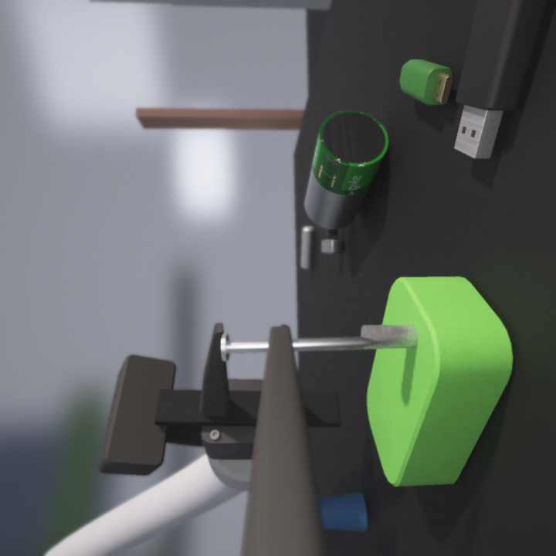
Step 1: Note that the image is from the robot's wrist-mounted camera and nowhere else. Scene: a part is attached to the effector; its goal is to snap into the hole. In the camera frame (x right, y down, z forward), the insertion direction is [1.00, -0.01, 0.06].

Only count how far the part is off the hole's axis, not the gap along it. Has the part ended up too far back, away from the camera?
No
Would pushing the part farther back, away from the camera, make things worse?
No
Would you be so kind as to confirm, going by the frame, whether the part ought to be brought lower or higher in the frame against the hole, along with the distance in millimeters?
Higher, 1.4 mm
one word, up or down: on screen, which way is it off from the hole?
down
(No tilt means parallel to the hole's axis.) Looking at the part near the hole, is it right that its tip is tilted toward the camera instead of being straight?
Yes
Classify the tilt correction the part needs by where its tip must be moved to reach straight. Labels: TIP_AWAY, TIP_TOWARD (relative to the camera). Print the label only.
TIP_AWAY
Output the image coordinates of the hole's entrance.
(364, 337)
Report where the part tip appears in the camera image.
(380, 342)
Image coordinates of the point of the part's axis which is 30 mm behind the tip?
(255, 346)
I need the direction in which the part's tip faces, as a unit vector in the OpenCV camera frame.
[1.00, -0.04, -0.05]
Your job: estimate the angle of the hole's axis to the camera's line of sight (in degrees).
75 degrees
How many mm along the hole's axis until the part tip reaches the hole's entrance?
0.2 mm
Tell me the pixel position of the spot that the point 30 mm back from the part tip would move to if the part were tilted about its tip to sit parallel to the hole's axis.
(254, 345)
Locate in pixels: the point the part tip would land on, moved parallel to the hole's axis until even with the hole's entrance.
(380, 342)
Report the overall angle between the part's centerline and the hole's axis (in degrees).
7 degrees
